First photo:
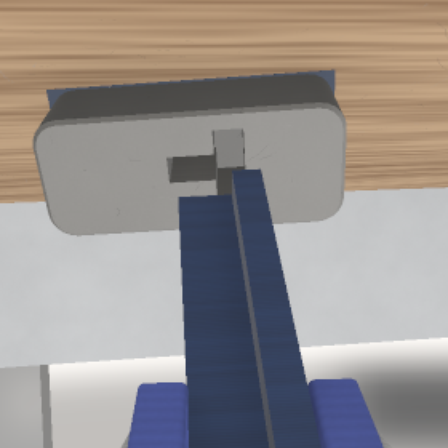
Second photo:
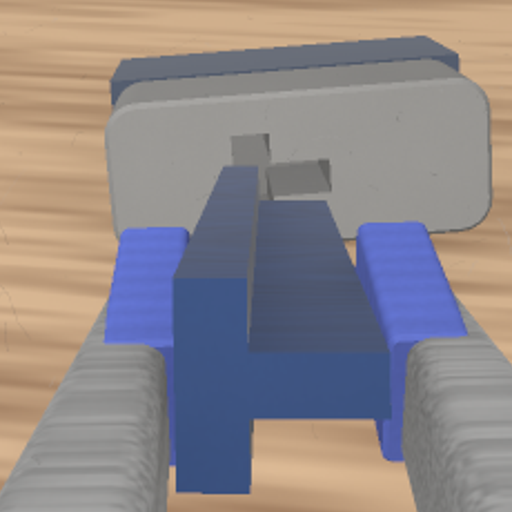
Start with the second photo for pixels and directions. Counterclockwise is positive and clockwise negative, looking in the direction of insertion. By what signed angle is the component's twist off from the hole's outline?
-3°

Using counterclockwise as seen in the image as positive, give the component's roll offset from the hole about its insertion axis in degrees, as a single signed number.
-3

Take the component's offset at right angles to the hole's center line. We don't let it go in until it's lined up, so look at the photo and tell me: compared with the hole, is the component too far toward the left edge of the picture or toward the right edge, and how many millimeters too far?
Toward the left edge, 3.5 mm

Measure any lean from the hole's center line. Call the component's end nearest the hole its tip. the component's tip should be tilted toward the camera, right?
yes

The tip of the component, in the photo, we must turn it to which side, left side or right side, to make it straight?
left

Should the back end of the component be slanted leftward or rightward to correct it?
It should be slanted rightward.
